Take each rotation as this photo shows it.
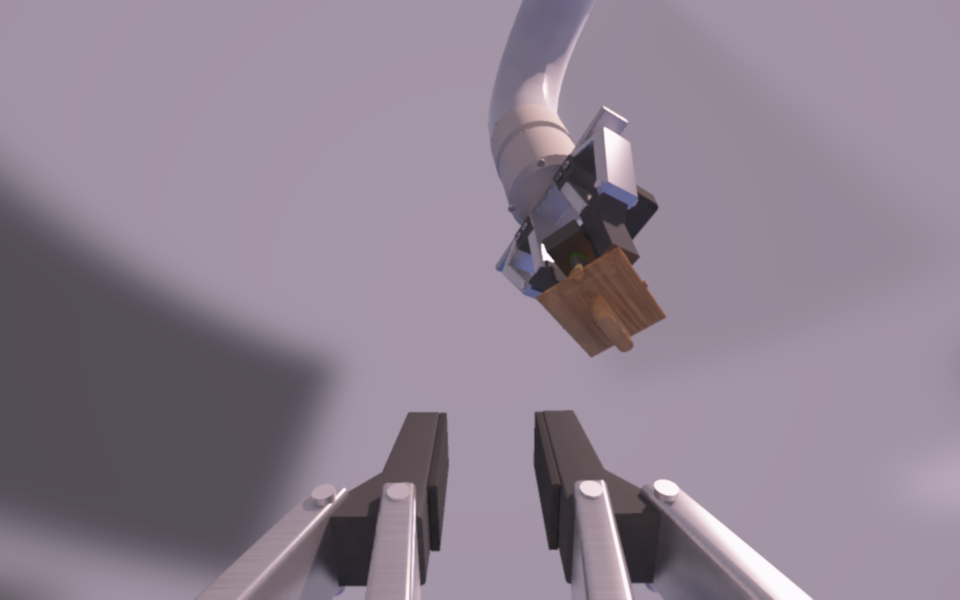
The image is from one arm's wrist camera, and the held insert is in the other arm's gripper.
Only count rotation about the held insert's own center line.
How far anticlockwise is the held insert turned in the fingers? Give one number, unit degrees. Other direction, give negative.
-24.2
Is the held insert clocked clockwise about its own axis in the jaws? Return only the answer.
Yes
